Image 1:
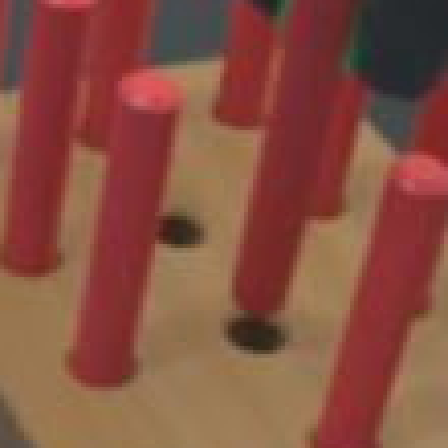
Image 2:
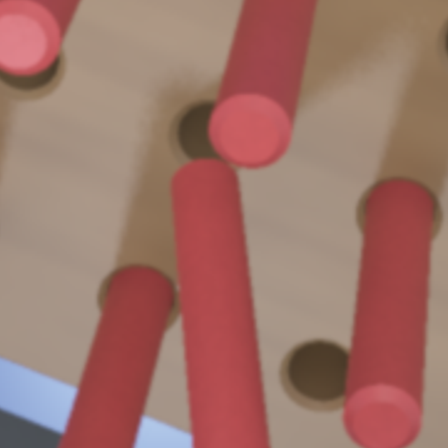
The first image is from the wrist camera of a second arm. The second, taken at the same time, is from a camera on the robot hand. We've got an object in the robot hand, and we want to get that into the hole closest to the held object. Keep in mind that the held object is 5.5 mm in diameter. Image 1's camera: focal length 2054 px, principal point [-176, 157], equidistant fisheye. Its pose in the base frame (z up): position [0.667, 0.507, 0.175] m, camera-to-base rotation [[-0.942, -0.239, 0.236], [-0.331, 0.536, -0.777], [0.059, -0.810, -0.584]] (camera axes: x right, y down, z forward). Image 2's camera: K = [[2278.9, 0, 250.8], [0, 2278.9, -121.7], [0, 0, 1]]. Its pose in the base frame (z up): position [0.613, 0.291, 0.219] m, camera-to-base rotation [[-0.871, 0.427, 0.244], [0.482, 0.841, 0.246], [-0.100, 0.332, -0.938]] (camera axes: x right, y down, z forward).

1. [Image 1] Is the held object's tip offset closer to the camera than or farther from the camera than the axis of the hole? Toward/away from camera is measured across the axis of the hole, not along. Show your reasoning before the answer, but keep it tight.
Image 1: leading end at [258, 295], hole at [255, 330]
Image 2: leading end at [204, 176], hole at [211, 138]
Let g be the gap along the axis, d the offset away from image 1's camera, and s the offset to the right in image 1
s ≈ -0.6 mm
In image 1 it looks 3.1 mm out along the axis: 0.78 g + 0.62 d = 3.1
In image 2 it looks 3.1 mm out along the axis: 0.45 g - 0.64 d - 0.62 s = 3.1
Solving: g = 4.7 mm, d = -0.9 mm
So: Closer

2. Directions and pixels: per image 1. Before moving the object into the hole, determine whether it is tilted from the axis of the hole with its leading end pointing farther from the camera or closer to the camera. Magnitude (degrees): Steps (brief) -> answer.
If it were straight, the object would be seen about 52° from end-on
It's seen about 31° from end-on
Its back end leans 52 - 31 = 21° closer to the camera, so its leading end points farther from the camera
So: Farther, 21°

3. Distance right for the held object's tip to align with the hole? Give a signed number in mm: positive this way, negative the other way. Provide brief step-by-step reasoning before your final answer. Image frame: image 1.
Leading end at [258, 295], hole at [255, 330]
Gap along the axis ≈ 4.7 mm
Pushed straight in, it lands at [248, 334]
Its miss has a component of 5.9 px left
Scale that way ≈ 10.42 px/mm
Offset = 5.9 / 10.42 = 0.6 mm
So: 0.6
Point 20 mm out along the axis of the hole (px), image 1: [296, 160]
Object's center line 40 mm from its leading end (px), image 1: [319, 34]
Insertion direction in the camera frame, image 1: [-0.06, 0.81, 0.58]
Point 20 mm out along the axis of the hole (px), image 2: [179, 258]
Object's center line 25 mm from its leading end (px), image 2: [229, 425]
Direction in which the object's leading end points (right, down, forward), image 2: [-0.09, -0.61, 0.79]
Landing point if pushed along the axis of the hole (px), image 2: [211, 150]
